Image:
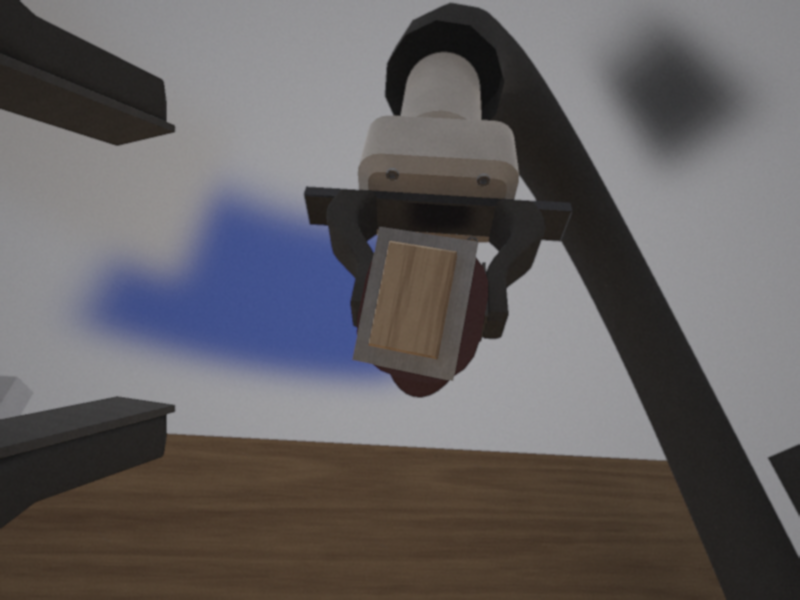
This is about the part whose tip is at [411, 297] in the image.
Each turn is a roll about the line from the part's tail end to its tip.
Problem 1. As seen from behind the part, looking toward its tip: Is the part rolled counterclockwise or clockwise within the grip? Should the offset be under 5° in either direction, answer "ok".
Counterclockwise
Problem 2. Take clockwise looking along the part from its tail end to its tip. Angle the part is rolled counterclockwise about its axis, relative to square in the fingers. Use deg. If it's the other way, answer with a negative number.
+7
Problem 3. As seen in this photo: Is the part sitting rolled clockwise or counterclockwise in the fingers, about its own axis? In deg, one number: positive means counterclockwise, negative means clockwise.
-7
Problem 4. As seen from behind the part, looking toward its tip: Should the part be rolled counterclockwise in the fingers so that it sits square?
No
